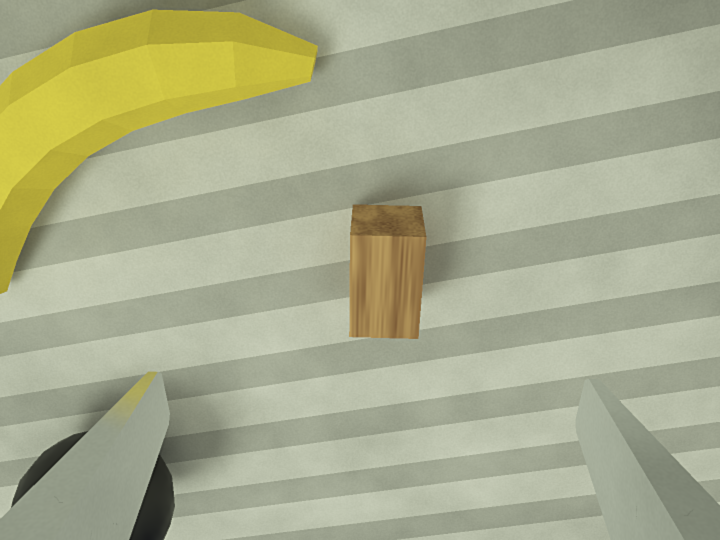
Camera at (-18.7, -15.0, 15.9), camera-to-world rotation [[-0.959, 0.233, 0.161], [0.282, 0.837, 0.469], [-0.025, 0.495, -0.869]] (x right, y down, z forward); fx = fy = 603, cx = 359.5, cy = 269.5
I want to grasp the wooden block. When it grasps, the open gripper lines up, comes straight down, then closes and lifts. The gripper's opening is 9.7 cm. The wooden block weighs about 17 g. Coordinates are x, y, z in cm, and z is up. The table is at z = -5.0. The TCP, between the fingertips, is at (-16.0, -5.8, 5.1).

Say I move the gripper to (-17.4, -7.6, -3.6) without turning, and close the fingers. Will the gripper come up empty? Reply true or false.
true

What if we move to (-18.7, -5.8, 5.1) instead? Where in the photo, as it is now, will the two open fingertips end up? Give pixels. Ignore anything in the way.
(272, 370) and (701, 377)

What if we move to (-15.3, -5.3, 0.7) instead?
(196, 313) and (515, 317)

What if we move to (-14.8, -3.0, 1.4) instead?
(203, 388) and (514, 393)

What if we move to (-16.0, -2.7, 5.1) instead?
(217, 481) and (593, 489)

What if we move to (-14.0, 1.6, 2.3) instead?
(232, 510) and (519, 516)

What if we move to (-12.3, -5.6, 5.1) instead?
(33, 428) and (427, 436)

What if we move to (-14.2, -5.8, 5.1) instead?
(98, 408) and (503, 415)

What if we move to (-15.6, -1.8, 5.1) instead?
(215, 507) and (580, 514)
